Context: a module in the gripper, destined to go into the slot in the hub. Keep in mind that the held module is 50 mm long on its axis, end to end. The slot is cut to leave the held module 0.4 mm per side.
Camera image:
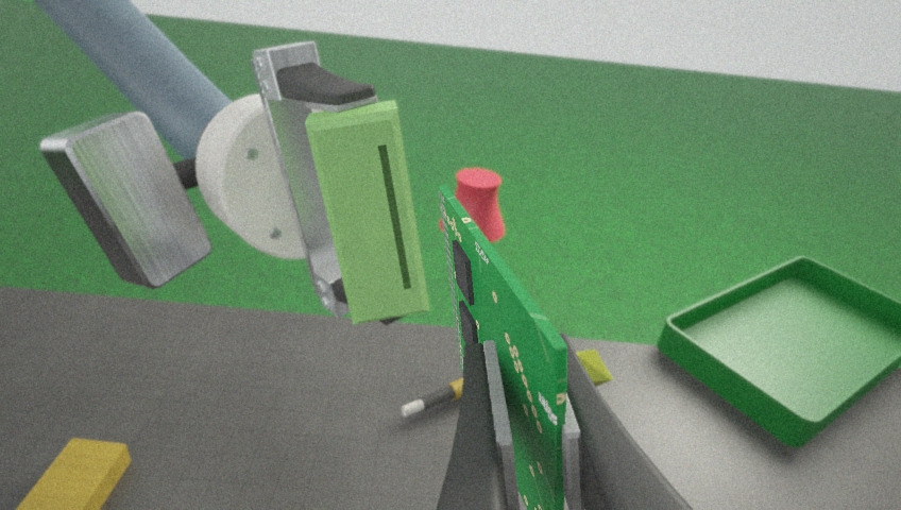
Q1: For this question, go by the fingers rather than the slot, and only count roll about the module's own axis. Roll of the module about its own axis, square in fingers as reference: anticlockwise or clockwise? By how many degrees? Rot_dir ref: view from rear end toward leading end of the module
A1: 1.4° clockwise

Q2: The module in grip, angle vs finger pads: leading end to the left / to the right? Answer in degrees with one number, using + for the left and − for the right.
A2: +15.0

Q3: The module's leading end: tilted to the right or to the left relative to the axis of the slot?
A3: Left

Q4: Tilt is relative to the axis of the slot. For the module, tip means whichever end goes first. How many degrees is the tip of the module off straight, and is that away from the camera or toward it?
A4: 5.9°, toward the camera

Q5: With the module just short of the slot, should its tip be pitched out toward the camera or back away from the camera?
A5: Back away from the camera

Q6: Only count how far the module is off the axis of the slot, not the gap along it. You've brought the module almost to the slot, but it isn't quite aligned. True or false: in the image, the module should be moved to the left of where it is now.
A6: True

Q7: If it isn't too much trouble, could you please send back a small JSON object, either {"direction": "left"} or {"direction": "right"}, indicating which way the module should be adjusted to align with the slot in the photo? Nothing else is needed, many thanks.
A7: {"direction": "left"}

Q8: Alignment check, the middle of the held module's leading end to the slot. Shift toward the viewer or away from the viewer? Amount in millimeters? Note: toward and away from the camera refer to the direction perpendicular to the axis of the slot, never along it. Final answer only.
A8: 4.4 mm away

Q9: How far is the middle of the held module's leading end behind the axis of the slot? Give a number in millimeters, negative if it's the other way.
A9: -4.4
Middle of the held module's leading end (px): (453, 284)
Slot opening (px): (395, 221)
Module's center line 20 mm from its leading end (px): (485, 342)
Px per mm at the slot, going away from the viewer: 3.0
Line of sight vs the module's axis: 37.7°
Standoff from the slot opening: 52.3 mm
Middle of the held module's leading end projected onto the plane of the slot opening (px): (427, 201)
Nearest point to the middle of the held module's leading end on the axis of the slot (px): (408, 312)
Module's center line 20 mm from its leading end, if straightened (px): (469, 337)
